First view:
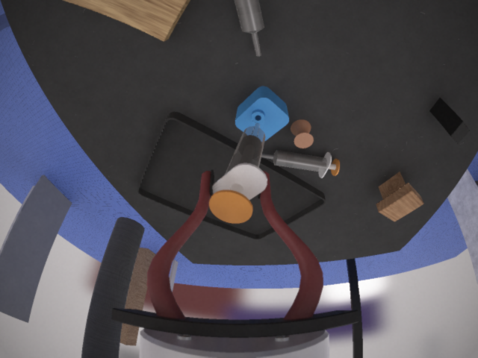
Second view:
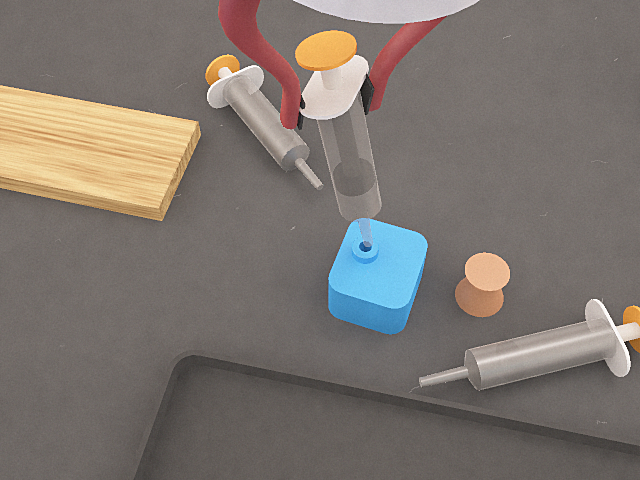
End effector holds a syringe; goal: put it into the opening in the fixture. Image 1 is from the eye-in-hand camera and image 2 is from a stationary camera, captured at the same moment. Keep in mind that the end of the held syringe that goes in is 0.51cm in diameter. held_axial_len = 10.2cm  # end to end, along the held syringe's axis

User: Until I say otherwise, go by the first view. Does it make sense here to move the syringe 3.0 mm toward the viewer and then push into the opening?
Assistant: Not yet. Tilt the syringe's rear end 7 degrees to the right and 12 degrees away from the viewer, pivoting on its tip. Then make that move, and slide it straight in.
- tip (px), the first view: [257, 125]
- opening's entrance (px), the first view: [258, 117]
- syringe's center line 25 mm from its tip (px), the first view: [253, 137]
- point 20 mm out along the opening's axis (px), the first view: [257, 131]
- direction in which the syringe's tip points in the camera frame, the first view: [0.20, -0.60, 0.77]
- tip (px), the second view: [368, 243]
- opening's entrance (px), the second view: [365, 246]
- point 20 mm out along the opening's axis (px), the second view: [367, 220]
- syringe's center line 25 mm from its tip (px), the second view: [359, 203]
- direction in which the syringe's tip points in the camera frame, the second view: [0.20, 0.67, 0.71]
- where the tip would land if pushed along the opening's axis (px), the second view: [367, 251]
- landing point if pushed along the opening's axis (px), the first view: [257, 120]
